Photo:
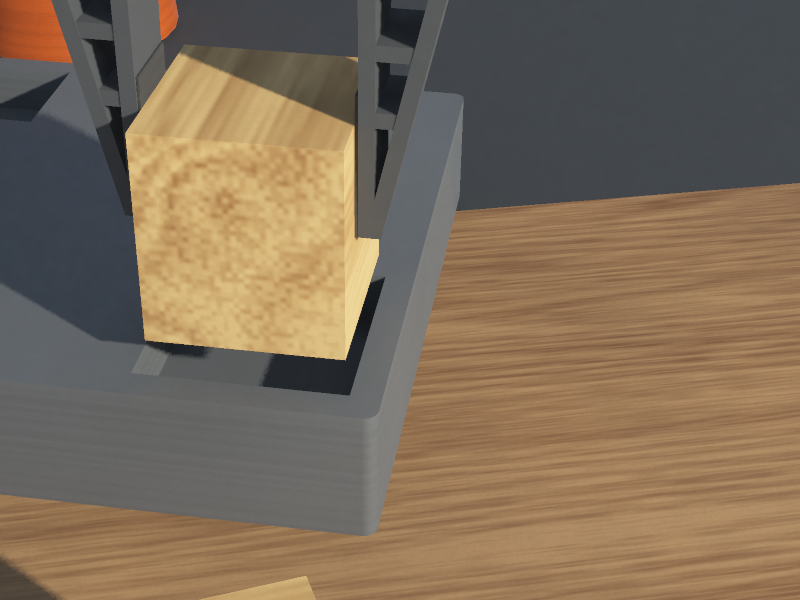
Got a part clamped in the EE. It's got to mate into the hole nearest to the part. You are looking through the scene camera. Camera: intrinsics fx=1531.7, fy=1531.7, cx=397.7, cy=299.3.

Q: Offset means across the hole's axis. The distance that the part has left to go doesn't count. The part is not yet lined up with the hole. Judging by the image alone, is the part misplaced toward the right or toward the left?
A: Toward the right
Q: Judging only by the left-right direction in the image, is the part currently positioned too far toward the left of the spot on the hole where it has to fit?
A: No
